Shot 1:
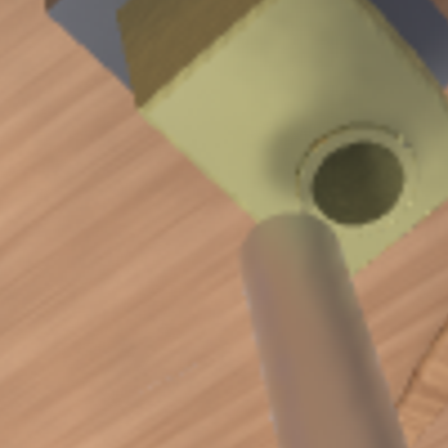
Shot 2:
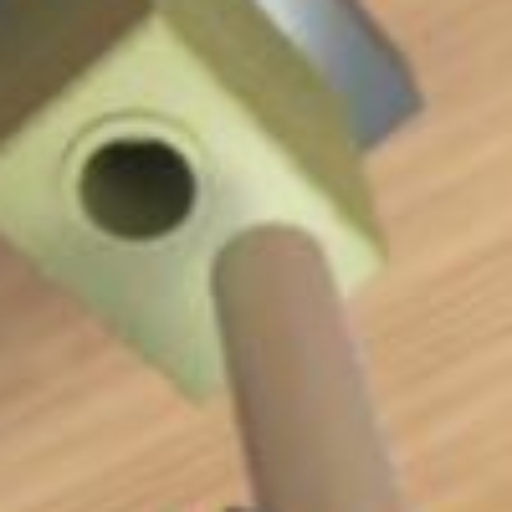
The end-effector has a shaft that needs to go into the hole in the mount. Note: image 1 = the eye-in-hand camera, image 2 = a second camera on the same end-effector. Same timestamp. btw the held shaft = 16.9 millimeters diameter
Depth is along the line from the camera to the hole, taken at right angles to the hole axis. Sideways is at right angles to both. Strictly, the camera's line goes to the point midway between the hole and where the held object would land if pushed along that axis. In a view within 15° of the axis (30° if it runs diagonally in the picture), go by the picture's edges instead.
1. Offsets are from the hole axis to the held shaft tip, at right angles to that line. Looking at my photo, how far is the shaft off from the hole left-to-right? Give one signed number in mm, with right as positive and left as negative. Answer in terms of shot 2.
+17.1 mm
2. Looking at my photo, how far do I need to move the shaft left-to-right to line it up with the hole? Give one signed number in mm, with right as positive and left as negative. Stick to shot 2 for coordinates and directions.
-17.1 mm
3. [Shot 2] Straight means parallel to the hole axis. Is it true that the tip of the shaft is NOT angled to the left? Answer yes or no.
no
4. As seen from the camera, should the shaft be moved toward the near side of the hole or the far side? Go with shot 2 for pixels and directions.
near
